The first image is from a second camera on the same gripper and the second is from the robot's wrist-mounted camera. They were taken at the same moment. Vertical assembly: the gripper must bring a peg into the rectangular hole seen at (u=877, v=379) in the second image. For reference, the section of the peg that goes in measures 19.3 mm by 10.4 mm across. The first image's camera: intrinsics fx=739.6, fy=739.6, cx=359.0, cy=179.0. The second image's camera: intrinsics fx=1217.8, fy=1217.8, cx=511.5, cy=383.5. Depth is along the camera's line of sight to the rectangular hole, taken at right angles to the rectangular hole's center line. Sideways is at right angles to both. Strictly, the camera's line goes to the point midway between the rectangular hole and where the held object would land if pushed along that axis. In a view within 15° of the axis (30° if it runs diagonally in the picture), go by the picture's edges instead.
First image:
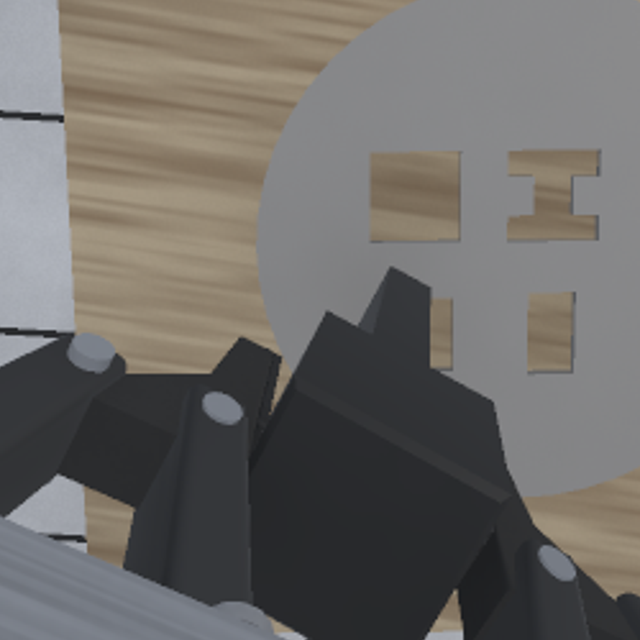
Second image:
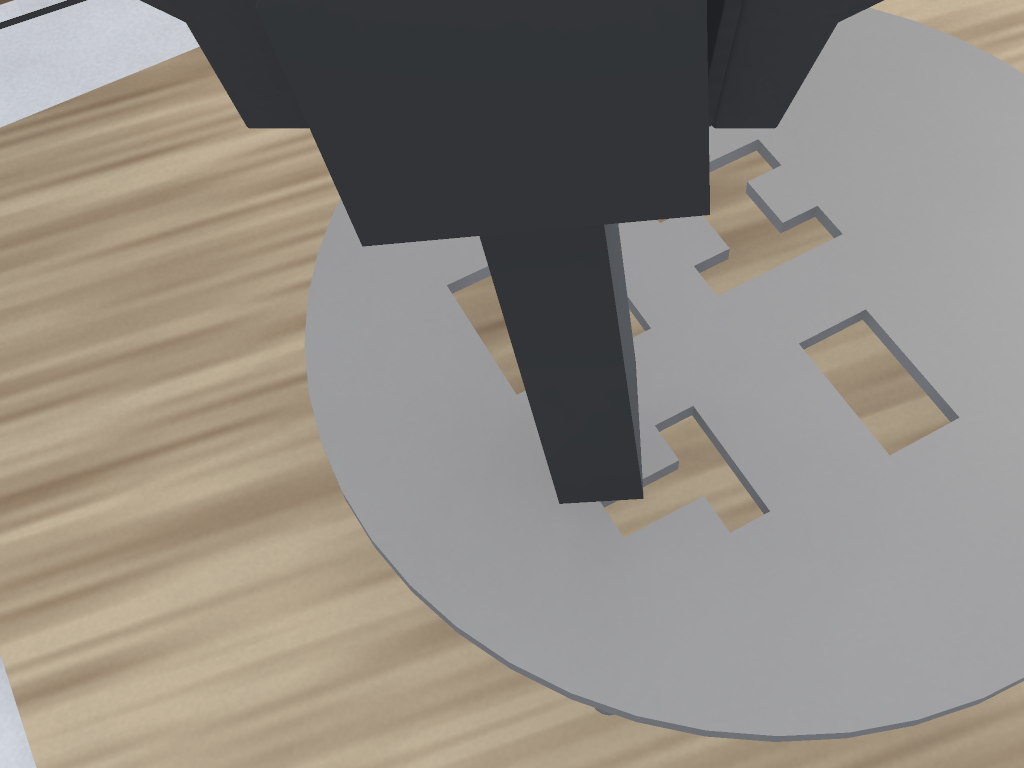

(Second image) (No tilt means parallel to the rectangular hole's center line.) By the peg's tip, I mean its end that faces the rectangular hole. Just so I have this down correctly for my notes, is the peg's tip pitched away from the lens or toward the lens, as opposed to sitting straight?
Away
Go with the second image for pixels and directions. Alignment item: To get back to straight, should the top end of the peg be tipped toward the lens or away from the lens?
The top end should be tipped 4° away from the lens.
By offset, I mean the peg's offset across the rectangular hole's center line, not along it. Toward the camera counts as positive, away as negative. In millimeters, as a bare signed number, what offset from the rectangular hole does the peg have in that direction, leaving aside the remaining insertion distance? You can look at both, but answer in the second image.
20.8
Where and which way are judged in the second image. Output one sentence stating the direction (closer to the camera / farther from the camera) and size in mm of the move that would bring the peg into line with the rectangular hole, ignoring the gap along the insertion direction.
Move it 20.8 mm farther from the camera.
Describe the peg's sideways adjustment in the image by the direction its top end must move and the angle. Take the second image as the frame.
Right, 4°
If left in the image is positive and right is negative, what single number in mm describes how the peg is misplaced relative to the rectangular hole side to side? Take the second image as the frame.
+33.9 mm
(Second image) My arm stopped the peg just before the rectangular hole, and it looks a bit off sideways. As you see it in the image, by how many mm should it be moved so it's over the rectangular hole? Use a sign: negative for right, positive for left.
-33.9 mm
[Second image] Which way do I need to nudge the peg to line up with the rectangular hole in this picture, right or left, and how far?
Right, 33.9 mm
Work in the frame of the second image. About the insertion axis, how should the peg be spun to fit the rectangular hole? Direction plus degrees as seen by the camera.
CCW 28°
